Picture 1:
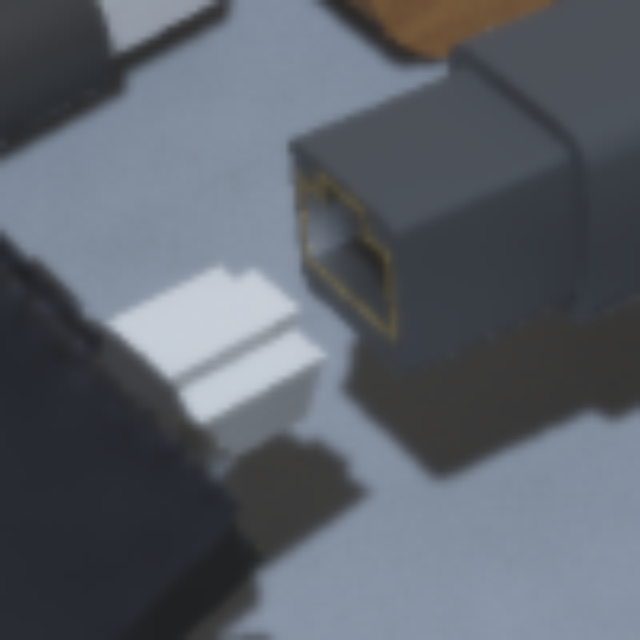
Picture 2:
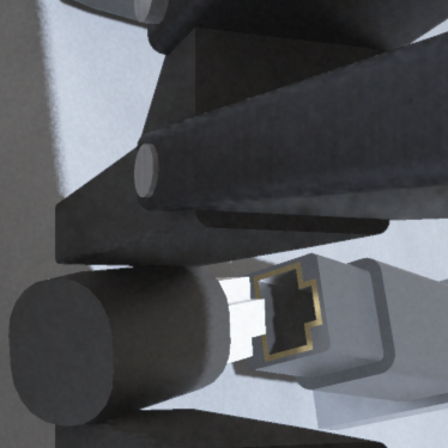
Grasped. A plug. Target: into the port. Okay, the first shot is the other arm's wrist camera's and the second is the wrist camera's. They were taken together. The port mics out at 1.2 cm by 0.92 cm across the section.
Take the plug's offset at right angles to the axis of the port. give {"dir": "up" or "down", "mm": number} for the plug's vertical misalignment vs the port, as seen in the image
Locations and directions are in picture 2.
{"dir": "down", "mm": 2}
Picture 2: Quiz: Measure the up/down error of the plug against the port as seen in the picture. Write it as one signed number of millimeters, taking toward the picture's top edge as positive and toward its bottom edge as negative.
-2 mm
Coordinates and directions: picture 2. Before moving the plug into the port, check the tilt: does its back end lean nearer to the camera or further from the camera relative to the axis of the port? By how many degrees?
14° nearer
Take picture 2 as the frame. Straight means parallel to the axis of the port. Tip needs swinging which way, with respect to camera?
Toward the camera.
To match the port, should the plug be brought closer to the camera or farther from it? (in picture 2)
Closer
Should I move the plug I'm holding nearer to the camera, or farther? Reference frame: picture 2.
I should move it nearer.
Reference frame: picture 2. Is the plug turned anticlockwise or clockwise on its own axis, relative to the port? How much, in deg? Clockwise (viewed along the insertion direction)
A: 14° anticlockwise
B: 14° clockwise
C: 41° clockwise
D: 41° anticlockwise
B
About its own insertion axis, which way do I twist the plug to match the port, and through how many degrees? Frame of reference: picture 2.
Counterclockwise, through 14 degrees.
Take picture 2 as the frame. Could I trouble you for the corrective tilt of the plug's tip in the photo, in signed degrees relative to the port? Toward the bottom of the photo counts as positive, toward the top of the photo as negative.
+10°
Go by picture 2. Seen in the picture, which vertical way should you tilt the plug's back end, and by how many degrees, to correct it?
Up, 10°
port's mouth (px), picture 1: (347, 257)
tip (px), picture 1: (265, 340)
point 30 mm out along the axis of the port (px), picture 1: (1, 406)
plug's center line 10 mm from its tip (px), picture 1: (171, 390)
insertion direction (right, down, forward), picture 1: [0.81, -0.39, 0.43]
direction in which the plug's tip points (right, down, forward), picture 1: [0.63, -0.41, 0.66]
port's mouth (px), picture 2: (282, 312)
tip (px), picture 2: (231, 316)
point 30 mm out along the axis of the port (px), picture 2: (152, 282)
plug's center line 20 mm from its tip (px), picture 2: (164, 330)
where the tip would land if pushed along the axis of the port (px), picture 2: (262, 323)
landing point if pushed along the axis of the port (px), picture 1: (356, 301)
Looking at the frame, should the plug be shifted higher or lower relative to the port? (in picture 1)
Higher
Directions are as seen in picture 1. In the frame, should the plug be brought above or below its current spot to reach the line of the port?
Above
